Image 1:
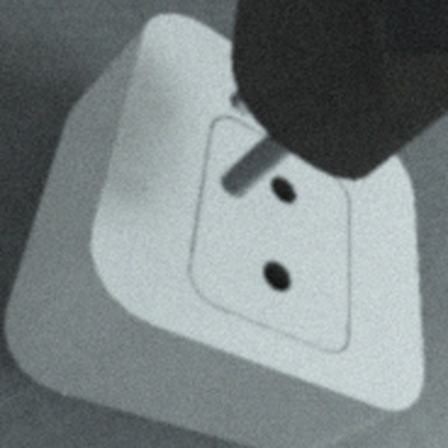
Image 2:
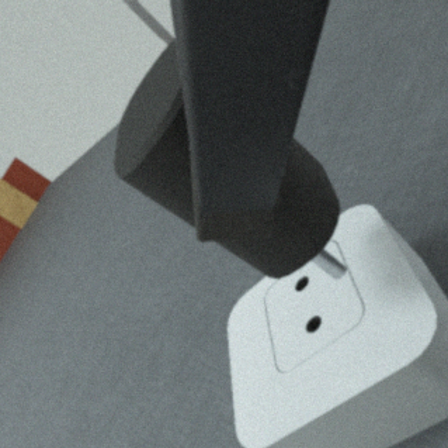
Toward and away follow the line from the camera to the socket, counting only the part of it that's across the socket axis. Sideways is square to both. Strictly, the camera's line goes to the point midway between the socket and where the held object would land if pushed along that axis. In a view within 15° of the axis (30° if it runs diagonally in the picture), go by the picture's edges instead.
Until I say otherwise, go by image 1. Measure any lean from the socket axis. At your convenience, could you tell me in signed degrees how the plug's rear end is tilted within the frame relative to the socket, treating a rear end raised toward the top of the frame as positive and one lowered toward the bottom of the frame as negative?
+1.7°

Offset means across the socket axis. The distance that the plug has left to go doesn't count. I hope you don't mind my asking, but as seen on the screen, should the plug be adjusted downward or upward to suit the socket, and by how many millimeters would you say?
Downward, 15 mm

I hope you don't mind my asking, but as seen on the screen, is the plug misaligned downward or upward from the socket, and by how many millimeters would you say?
Upward, 15 mm

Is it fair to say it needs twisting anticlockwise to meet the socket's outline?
Yes

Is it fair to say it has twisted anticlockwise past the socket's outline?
No

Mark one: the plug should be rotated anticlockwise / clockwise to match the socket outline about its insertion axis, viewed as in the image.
anticlockwise

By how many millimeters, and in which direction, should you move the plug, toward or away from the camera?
8 mm away from the camera

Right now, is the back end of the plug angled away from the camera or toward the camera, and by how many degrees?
Away from the camera, 5.2 degrees

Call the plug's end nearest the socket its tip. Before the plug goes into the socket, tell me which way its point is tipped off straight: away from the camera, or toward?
Toward

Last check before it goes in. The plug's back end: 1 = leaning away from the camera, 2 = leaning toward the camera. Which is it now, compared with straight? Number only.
1
